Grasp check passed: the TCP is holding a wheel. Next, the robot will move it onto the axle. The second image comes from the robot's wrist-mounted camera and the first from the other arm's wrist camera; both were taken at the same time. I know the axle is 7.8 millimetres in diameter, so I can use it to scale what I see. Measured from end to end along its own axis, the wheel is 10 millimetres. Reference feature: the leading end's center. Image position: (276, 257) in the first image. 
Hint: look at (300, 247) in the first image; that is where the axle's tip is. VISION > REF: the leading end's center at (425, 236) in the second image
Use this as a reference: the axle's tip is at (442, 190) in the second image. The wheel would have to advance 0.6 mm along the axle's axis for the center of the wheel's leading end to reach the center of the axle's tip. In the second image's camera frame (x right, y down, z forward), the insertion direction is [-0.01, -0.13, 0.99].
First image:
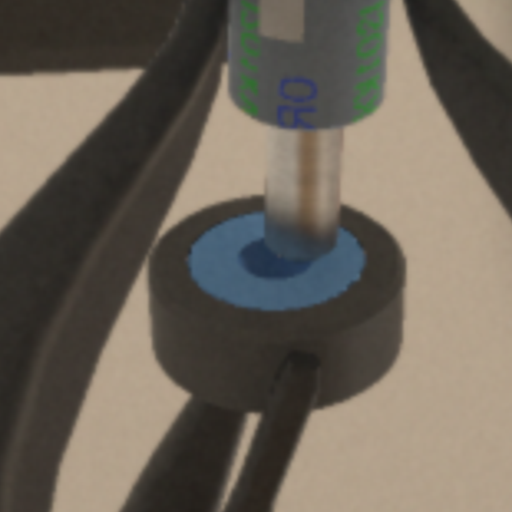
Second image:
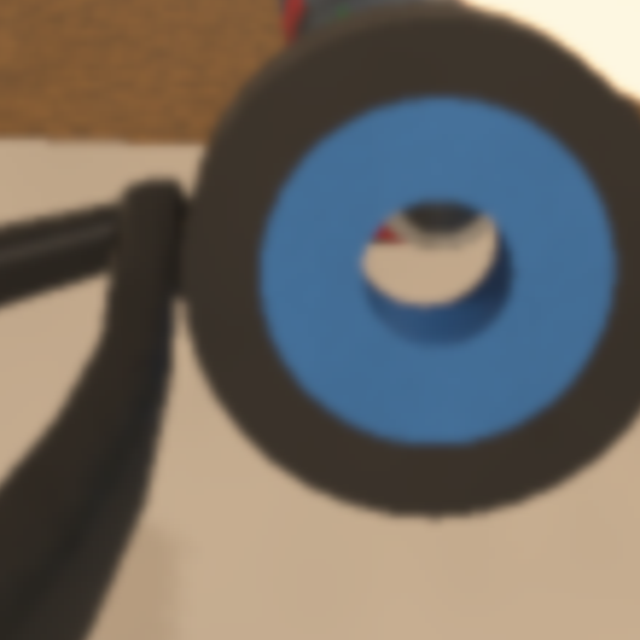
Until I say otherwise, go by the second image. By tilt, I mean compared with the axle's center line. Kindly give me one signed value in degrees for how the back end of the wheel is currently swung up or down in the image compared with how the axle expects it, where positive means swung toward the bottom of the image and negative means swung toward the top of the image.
-2°
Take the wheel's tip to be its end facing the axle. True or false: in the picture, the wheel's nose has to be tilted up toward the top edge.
True
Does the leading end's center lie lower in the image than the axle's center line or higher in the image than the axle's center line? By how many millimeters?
3 mm lower
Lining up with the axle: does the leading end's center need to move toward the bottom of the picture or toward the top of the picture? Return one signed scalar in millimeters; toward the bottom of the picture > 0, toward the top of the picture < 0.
-3
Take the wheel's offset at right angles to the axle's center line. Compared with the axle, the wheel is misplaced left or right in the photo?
Left
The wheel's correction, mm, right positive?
1 mm
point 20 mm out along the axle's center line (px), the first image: (293, 388)
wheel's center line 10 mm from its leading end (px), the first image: (277, 331)
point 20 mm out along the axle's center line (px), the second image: (479, 277)
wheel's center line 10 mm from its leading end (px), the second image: (438, 273)
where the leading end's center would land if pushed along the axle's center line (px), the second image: (424, 233)
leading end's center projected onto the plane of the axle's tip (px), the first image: (276, 252)
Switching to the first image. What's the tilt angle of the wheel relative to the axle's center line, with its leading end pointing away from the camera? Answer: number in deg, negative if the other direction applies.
1
